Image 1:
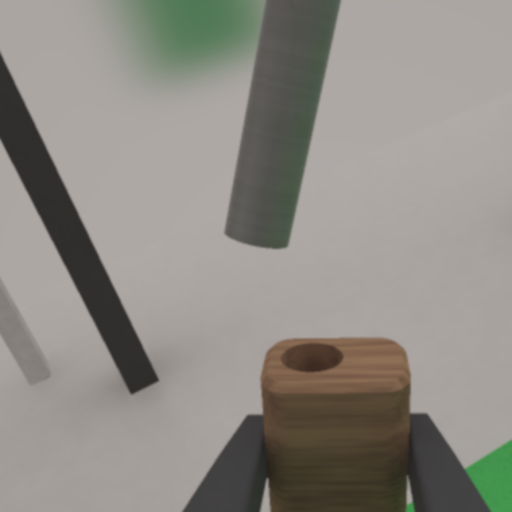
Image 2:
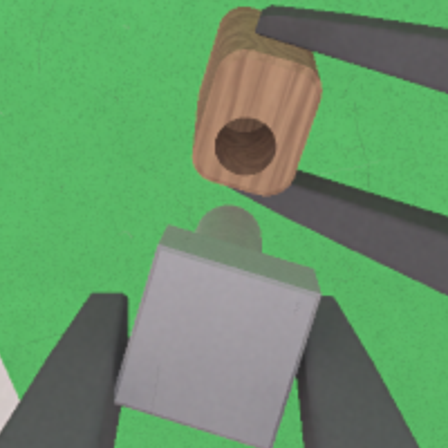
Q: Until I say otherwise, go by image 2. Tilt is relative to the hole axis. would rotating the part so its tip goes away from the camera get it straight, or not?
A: no
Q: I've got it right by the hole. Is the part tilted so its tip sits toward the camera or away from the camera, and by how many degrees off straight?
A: Tip away from the camera, 15°
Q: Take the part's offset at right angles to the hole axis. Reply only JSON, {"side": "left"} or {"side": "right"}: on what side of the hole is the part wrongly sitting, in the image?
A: {"side": "left"}
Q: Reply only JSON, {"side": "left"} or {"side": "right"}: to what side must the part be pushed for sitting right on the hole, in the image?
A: {"side": "right"}
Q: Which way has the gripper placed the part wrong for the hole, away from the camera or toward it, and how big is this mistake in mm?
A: Away from the camera, 8.8 mm.
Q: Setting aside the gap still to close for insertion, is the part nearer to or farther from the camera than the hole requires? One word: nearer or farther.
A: farther
